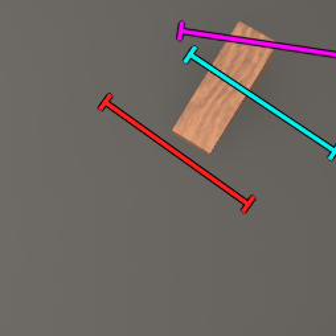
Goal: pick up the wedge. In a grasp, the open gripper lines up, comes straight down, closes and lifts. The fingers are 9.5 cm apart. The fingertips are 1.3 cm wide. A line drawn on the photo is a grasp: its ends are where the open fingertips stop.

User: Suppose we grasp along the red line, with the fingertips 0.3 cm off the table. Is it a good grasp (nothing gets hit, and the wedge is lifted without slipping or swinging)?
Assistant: No.
